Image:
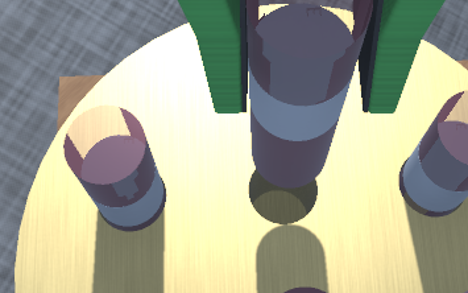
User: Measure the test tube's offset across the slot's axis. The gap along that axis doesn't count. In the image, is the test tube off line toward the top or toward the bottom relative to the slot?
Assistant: Toward the top
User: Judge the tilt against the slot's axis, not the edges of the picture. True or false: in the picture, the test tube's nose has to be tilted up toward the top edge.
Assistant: False
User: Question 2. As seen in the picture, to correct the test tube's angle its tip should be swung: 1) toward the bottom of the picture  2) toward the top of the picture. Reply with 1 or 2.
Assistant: 1
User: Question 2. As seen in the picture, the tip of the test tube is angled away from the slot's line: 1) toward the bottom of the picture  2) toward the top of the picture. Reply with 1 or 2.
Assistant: 2
